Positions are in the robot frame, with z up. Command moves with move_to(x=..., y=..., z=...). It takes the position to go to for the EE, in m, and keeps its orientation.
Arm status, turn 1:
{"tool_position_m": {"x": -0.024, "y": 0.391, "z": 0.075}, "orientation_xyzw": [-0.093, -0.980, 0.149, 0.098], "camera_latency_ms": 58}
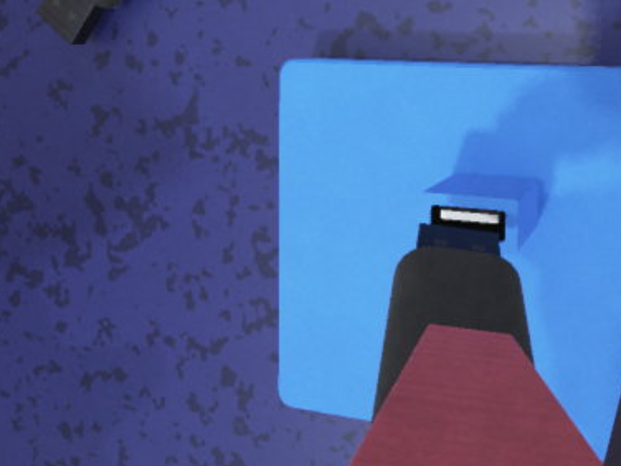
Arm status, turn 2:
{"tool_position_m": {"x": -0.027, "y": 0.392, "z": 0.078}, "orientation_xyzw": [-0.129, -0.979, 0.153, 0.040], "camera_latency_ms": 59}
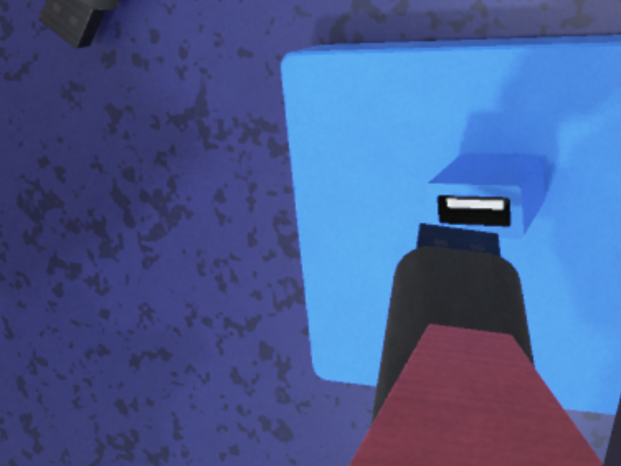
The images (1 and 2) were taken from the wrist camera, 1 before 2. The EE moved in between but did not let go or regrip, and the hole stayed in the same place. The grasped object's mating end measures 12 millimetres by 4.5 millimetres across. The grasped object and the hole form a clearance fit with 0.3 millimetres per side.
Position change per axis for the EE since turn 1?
{"x": -0.003, "y": 0.001, "z": 0.003}
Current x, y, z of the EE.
{"x": -0.027, "y": 0.392, "z": 0.078}
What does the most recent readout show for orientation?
[-0.129, -0.979, 0.153, 0.040]
